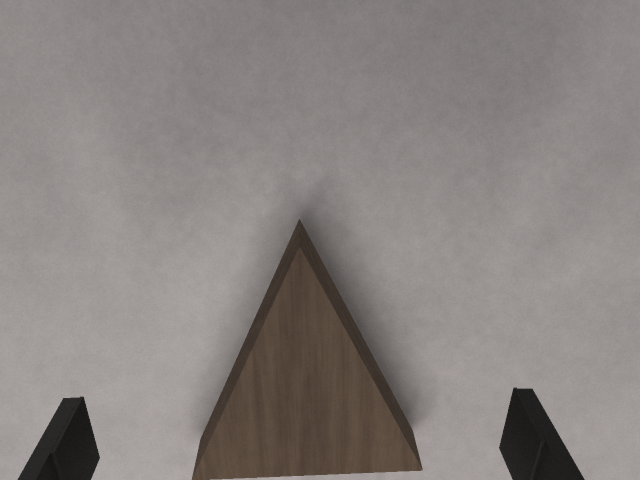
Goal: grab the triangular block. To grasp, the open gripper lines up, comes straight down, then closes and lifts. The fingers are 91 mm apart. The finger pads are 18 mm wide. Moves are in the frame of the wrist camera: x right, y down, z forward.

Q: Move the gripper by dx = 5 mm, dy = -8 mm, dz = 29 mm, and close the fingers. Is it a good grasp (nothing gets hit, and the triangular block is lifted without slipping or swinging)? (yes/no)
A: yes
